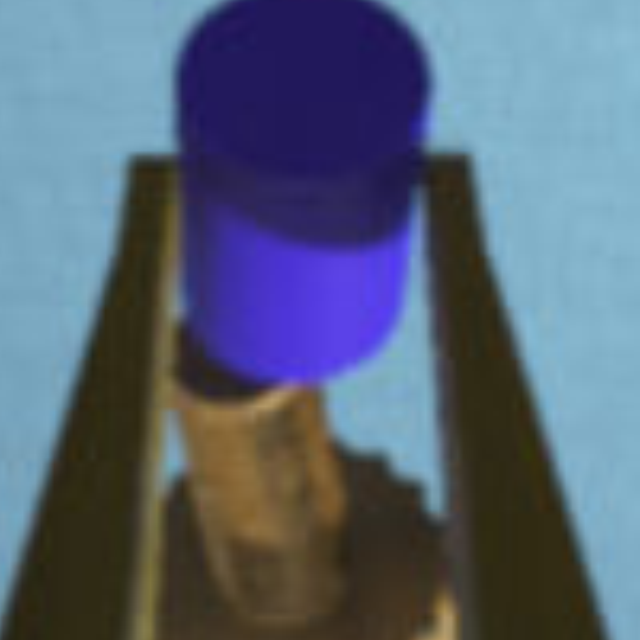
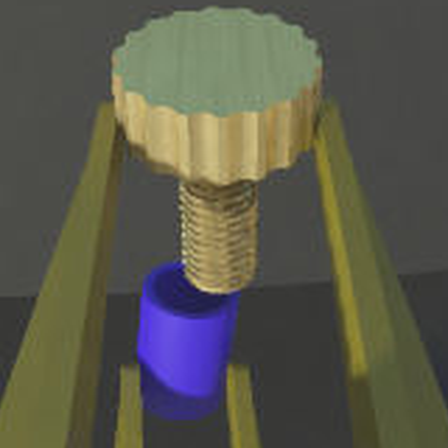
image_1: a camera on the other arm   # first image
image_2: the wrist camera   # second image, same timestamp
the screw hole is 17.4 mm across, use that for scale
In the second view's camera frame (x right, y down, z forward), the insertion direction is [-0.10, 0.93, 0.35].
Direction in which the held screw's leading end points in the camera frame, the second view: [0.03, 0.87, 0.49]
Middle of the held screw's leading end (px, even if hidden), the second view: (220, 269)
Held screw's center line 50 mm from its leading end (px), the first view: (294, 613)
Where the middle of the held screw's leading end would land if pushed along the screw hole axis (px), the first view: (236, 306)
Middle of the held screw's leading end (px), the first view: (236, 347)
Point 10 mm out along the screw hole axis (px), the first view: (290, 339)
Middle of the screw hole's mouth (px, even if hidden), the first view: (293, 285)
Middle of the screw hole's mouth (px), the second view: (191, 288)
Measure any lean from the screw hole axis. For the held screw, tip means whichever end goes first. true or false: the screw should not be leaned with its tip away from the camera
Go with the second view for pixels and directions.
true
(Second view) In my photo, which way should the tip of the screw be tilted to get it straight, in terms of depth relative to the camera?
Toward the camera
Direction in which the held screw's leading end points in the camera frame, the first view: [-0.13, -0.75, -0.65]
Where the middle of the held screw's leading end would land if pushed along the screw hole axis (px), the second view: (216, 296)
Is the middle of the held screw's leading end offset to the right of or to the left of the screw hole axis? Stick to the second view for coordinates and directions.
Right
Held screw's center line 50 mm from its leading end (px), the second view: (217, 77)
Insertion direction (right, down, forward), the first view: [0.01, -0.65, -0.76]
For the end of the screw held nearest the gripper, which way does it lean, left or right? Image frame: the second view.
left
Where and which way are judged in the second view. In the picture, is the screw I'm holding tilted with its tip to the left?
No
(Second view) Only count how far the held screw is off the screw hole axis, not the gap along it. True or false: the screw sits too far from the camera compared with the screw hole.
False
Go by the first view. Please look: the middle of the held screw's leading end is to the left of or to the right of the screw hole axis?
Left
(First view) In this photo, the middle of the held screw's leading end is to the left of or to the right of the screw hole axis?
Left
